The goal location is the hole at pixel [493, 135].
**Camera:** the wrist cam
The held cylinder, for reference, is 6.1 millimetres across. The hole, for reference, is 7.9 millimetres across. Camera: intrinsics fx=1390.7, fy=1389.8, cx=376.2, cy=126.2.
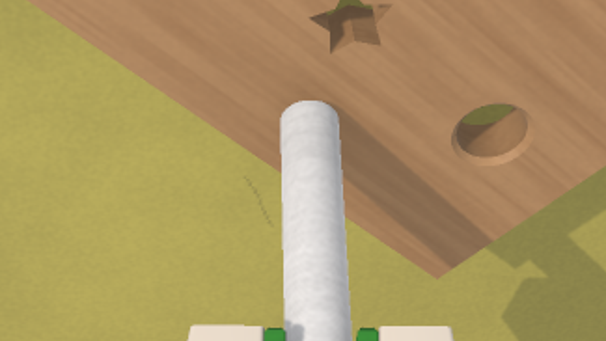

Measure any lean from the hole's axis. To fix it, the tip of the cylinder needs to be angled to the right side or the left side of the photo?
It needs to be angled to the left side.
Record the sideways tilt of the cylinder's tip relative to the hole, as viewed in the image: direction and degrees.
Right, 3.9°
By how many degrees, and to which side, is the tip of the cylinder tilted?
3.9° to the right
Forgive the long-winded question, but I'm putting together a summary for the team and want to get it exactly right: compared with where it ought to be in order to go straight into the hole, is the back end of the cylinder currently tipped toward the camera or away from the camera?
Away
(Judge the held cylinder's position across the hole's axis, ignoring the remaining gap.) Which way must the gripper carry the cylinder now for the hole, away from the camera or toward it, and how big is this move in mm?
Away from the camera, 8 mm.
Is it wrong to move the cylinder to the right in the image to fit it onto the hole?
No
